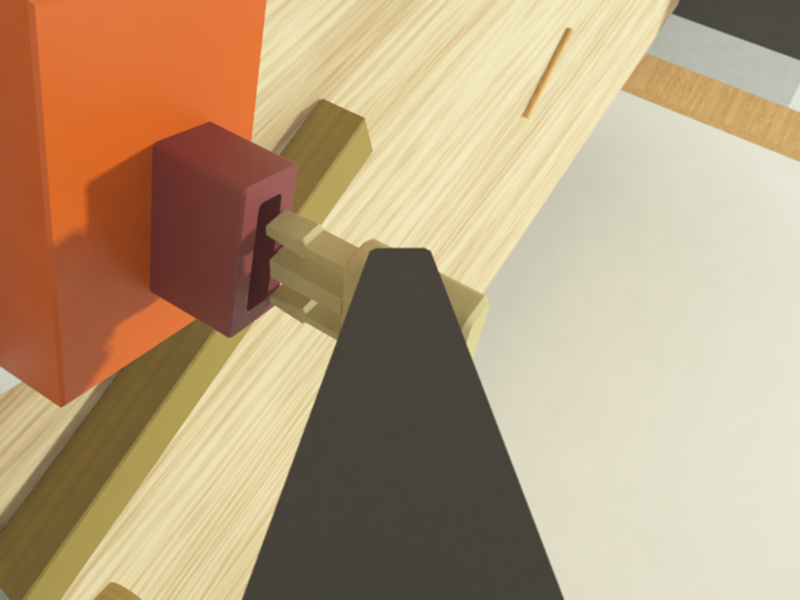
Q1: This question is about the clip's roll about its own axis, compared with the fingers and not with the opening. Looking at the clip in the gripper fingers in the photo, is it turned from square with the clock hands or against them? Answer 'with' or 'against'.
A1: with
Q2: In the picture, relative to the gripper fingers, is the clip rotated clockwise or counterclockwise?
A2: It's rotated clockwise.
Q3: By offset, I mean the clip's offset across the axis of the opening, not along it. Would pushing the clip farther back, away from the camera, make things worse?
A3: Yes
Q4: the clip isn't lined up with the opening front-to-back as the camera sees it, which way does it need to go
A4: forward, toward the camera
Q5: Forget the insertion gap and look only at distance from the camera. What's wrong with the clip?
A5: Too far from the camera.
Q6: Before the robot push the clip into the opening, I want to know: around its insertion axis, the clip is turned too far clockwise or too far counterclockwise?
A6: Too far counterclockwise
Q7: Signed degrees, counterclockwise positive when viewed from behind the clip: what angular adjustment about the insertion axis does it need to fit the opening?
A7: -13
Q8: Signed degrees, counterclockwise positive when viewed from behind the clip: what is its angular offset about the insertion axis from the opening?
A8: +13
